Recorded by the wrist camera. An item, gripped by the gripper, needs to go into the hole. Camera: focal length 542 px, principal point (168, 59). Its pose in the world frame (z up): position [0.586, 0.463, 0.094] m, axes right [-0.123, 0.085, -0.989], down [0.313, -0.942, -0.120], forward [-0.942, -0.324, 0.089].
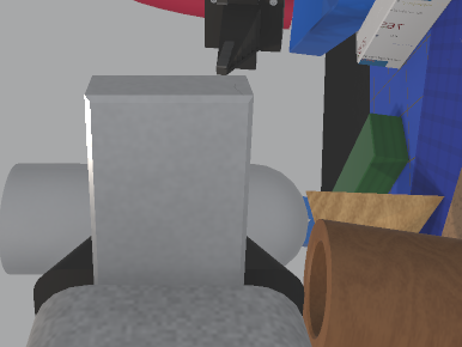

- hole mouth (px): (315, 286)
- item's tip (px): (305, 217)
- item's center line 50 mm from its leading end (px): (60, 217)
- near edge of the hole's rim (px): (325, 290)
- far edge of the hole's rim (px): (307, 283)
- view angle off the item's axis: 76 deg
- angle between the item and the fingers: 90 deg
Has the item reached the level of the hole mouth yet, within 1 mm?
no
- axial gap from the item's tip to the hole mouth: 9.3 mm
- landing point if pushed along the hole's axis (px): (352, 224)
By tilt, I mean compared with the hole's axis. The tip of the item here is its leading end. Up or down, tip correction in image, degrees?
Down 8°
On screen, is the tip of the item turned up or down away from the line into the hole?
up
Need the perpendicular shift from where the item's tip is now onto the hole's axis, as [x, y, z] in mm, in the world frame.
[-16.3, -30.0, 0.0]
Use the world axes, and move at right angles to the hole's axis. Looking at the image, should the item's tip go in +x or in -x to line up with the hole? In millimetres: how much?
-x, 16.3 mm
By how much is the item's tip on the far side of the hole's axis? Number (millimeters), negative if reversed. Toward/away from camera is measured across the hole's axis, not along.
-31.0
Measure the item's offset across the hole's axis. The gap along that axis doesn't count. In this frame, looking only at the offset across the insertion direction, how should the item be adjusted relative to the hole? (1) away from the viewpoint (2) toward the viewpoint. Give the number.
1
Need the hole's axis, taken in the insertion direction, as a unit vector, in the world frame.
[0.00, 0.00, -1.00]
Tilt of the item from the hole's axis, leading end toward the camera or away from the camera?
away
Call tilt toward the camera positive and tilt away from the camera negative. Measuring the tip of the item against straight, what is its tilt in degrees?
-3°
